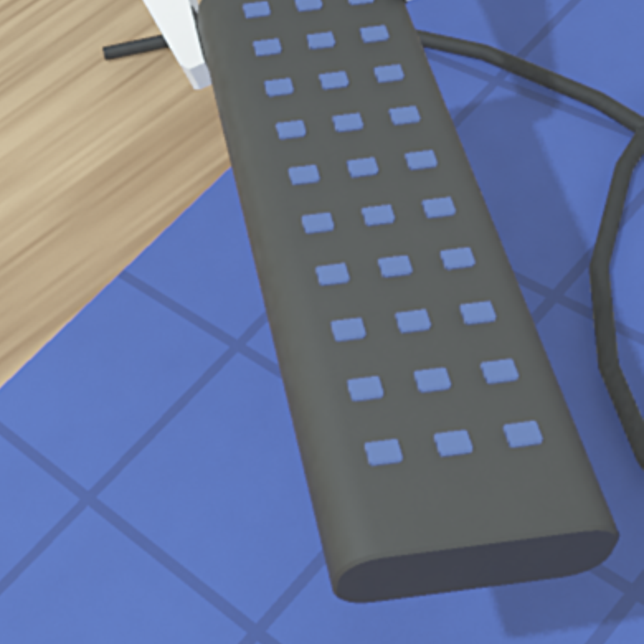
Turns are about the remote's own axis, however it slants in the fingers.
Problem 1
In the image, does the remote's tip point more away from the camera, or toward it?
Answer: toward

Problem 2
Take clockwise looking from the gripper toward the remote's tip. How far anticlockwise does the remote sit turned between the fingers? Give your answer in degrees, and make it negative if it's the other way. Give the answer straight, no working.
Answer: 21

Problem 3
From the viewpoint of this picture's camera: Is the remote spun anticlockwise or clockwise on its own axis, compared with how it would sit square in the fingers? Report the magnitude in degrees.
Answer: clockwise, 21°

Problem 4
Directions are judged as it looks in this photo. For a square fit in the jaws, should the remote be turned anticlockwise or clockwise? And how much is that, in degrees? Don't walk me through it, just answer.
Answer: anticlockwise, 21°
